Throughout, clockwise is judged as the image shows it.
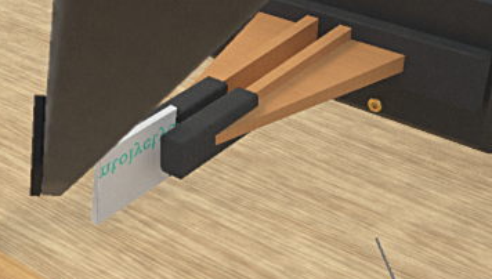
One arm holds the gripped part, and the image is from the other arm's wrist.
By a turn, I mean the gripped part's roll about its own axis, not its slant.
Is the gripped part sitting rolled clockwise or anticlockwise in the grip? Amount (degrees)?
Clockwise, 6°
